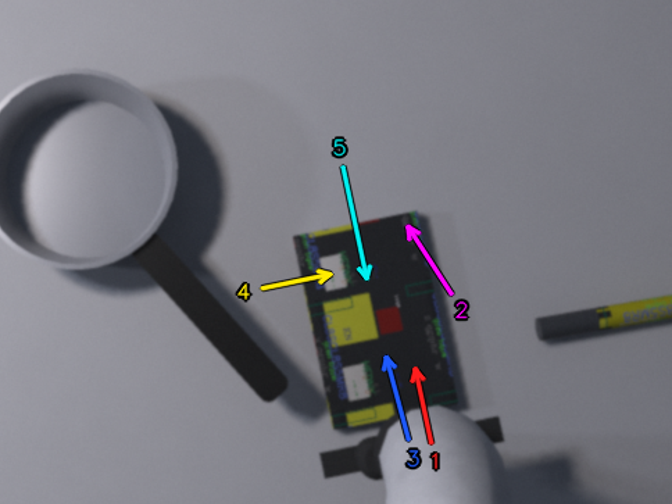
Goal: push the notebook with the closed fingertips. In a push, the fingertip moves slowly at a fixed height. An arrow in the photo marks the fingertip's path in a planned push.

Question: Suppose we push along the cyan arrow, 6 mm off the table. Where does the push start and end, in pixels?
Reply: From (343, 167) to (366, 278)

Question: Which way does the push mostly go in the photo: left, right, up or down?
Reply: down

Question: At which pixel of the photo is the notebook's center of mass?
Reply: (374, 319)

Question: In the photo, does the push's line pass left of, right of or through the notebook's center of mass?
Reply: Through it

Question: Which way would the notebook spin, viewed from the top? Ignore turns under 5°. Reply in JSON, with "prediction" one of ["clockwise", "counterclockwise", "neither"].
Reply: {"prediction": "neither"}
